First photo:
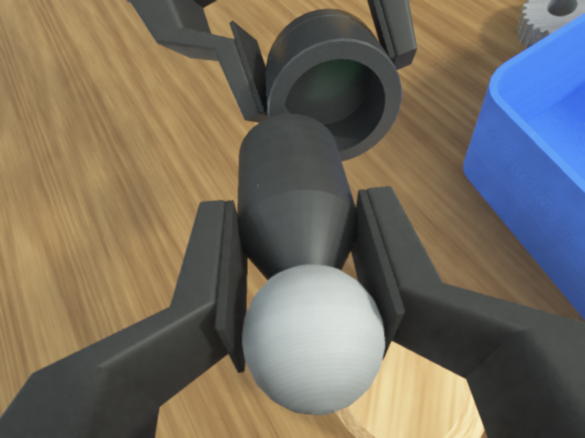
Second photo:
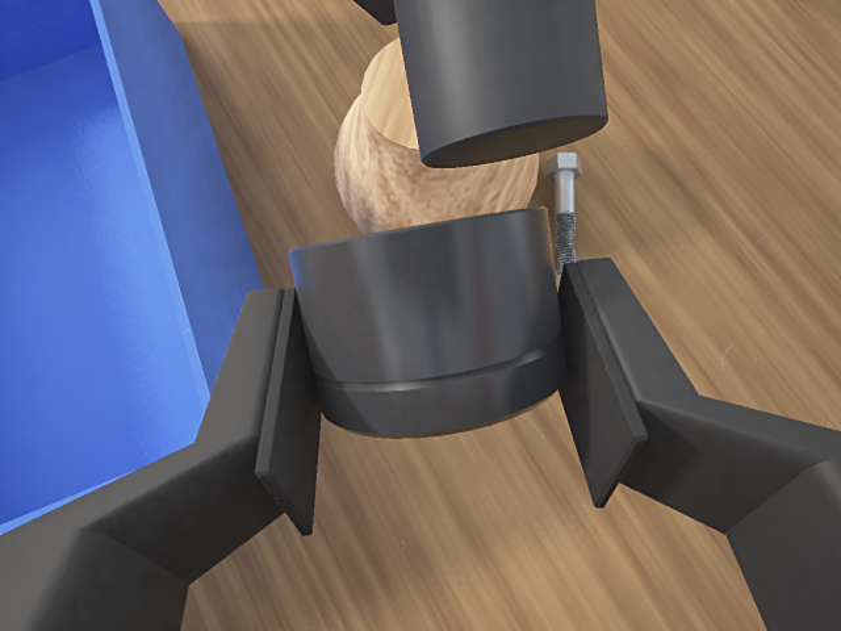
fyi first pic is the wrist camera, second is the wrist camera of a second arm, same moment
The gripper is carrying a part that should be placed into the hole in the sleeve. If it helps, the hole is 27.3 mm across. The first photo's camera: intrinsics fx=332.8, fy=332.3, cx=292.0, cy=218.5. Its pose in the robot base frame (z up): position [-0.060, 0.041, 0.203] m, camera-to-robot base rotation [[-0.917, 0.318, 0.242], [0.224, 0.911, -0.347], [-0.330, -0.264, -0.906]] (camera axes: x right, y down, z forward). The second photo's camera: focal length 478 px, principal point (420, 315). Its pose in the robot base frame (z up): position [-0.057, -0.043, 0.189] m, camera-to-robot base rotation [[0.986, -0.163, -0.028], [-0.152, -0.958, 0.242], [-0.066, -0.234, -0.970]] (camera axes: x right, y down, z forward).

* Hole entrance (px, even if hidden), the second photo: (416, 228)
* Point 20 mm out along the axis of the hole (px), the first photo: (348, 155)
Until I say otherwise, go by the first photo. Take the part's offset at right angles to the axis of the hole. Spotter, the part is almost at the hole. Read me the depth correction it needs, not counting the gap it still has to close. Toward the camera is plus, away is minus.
+4.8 mm
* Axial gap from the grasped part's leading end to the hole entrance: 9.0 mm
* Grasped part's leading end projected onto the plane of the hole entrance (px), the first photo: (286, 137)
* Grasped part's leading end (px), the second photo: (511, 147)
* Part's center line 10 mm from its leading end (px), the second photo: (500, 74)
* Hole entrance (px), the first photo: (334, 111)
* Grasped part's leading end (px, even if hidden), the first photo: (288, 157)
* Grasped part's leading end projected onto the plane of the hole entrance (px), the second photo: (519, 211)
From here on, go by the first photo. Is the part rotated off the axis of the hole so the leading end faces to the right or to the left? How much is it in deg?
0.8 deg left
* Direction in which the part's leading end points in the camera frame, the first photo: [-0.09, -0.73, 0.67]
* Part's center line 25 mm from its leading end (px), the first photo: (297, 227)
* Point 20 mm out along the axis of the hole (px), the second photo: (392, 81)
